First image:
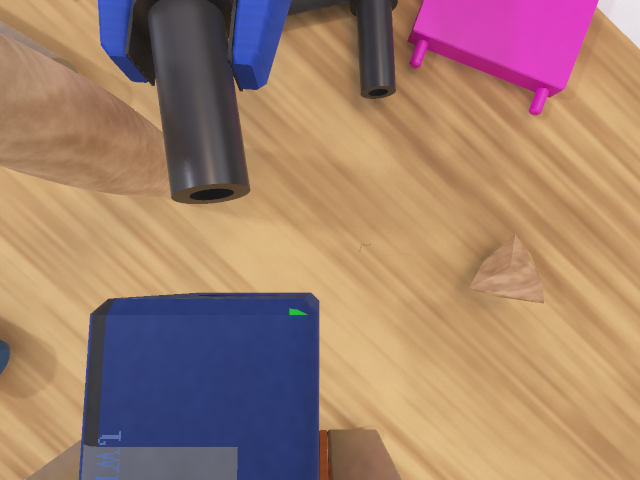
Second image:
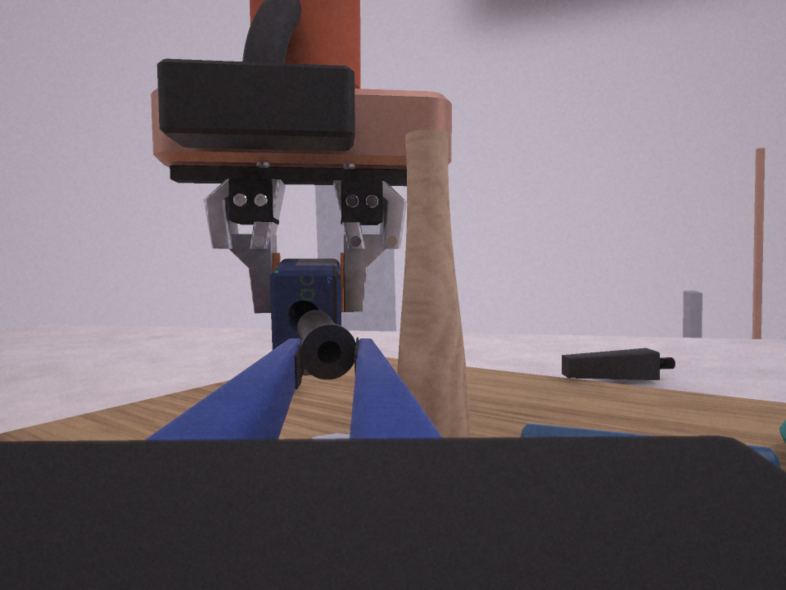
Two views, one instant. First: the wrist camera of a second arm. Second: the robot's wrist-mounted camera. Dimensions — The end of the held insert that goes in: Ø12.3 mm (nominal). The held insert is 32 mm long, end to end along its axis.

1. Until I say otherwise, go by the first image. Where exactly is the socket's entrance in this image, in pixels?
(240, 295)
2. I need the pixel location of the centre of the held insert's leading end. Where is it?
(212, 194)
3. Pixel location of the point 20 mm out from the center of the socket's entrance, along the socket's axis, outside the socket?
(243, 169)
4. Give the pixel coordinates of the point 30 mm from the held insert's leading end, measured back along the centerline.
(187, 20)
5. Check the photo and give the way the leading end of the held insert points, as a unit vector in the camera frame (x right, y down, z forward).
[0.16, 0.98, -0.09]
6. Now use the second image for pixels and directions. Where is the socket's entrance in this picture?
(303, 316)
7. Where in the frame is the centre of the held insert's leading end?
(315, 327)
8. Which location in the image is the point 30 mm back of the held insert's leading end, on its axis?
(328, 350)
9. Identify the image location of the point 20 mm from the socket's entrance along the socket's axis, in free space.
(300, 330)
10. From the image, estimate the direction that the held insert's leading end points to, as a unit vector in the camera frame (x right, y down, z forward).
[-0.27, -0.17, 0.95]
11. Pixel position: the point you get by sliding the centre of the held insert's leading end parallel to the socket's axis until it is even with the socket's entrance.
(316, 316)
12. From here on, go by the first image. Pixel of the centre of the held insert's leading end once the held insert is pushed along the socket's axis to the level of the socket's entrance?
(208, 295)
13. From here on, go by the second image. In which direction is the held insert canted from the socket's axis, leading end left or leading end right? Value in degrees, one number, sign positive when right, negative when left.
-9
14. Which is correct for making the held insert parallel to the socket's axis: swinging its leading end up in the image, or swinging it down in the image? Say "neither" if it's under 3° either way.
neither
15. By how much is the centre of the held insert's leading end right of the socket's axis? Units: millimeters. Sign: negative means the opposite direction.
5
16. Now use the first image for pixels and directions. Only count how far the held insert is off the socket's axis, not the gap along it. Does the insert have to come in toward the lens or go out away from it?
in
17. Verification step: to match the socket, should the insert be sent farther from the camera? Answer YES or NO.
NO
